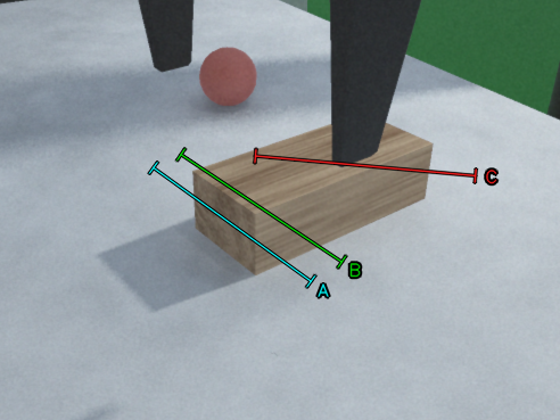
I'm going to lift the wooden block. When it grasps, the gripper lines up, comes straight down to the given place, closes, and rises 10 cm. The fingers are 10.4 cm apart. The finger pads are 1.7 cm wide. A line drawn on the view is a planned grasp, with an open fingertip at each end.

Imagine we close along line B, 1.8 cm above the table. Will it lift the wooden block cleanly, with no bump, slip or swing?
Yes
